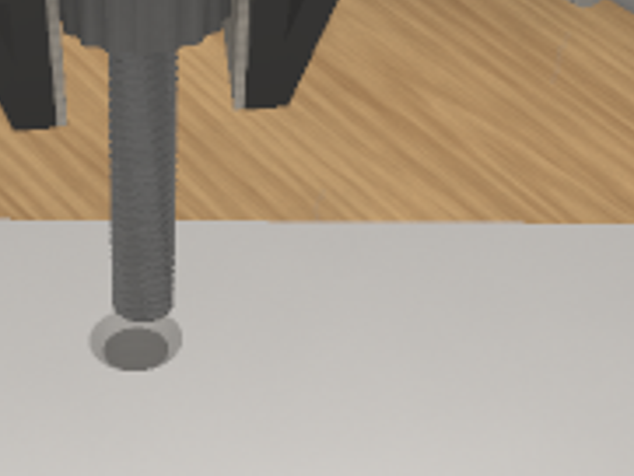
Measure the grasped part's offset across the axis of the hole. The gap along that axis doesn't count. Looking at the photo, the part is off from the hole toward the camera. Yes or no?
Yes

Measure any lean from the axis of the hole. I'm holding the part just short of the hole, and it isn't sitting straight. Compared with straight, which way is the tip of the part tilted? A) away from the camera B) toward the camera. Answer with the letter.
B

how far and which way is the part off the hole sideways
0.8 mm right
